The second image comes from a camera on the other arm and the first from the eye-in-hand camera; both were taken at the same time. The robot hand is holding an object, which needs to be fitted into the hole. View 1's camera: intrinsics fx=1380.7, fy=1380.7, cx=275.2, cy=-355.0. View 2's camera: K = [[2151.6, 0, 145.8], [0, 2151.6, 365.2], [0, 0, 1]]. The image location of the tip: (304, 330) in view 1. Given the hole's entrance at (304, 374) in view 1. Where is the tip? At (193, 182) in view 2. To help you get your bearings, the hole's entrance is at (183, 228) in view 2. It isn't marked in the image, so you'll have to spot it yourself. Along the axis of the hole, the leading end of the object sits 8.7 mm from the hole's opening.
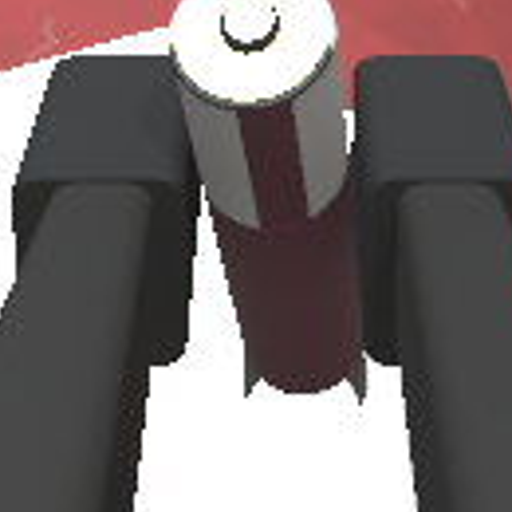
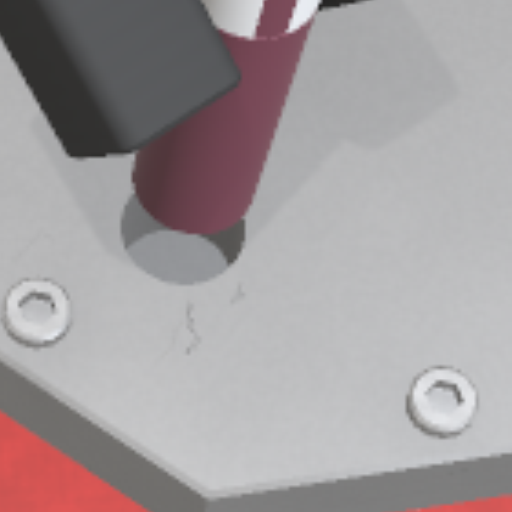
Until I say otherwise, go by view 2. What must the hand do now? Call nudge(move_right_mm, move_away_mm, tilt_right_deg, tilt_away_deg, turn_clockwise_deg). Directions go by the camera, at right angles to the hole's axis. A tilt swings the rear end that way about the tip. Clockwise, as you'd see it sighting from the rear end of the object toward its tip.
nudge(-0.2, 0.0, -3, -4, 0)
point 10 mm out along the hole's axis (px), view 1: (306, 325)
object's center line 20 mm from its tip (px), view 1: (283, 215)
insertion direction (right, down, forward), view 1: [0.00, 0.75, 0.66]
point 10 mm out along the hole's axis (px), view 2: (191, 174)
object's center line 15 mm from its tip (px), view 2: (221, 84)
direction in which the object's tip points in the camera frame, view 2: [-0.13, 0.44, 0.89]
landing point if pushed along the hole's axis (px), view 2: (185, 228)
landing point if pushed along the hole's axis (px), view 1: (303, 372)

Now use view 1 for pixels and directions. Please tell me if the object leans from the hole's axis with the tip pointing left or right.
right

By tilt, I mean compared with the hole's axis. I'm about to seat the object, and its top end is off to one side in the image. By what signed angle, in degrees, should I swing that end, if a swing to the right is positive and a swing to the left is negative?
5°
